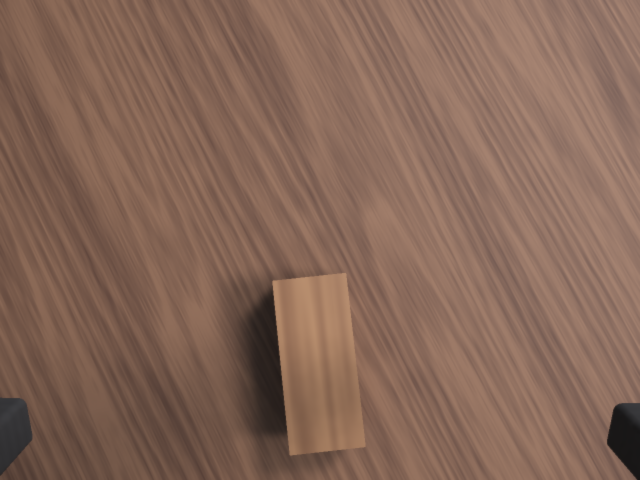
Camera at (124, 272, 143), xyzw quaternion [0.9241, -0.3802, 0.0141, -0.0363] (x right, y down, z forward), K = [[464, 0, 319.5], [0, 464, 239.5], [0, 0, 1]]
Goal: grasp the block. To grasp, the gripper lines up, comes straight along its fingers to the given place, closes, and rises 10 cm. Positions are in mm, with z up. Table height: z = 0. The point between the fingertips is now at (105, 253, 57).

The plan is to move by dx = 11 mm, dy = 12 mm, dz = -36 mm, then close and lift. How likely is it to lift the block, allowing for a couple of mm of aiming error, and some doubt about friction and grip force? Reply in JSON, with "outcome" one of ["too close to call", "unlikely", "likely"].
{"outcome": "unlikely"}

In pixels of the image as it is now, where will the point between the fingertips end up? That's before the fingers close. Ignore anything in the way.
(317, 315)

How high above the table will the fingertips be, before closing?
21 mm

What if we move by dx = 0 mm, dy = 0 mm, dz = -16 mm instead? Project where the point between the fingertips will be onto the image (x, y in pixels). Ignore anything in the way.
(319, 398)
